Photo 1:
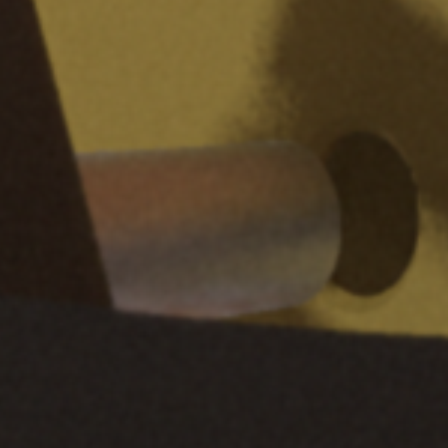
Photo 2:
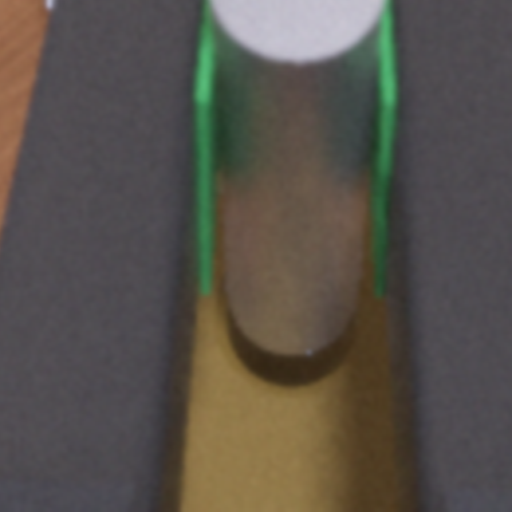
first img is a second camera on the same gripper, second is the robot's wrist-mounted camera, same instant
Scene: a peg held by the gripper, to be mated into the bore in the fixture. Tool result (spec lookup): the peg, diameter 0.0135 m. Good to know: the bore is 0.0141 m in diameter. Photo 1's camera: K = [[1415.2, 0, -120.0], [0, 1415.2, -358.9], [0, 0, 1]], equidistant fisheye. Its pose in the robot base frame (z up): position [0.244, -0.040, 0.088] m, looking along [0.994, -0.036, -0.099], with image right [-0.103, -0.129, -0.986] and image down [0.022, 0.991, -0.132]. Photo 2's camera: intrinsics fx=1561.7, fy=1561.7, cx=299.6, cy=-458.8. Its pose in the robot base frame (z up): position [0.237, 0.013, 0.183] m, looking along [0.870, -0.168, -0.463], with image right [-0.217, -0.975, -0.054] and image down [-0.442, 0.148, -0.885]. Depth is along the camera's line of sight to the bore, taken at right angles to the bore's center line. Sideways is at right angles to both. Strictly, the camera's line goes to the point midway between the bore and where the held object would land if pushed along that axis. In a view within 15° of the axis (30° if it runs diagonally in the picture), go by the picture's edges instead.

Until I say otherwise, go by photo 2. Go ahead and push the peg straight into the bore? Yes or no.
Yes. It's lined up and straight, so guide it straight in.
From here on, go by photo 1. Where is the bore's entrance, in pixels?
(351, 215)
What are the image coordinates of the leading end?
(284, 223)
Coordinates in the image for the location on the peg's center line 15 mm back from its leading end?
(126, 239)
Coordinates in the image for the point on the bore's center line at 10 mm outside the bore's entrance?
(257, 227)
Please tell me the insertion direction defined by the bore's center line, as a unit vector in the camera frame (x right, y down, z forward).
[0.92, 0.13, 0.38]
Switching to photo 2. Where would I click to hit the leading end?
(292, 285)
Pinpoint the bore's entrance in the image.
(291, 312)
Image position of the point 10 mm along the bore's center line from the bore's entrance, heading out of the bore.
(292, 274)
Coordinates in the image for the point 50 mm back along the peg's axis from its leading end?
(296, 40)
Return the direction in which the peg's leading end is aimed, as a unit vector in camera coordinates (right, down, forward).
[-0.01, 0.72, 0.69]
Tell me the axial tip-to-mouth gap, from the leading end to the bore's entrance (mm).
7.2 mm
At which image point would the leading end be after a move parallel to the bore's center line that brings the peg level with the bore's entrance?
(292, 312)
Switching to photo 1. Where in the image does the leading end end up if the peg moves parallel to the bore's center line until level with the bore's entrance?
(351, 214)
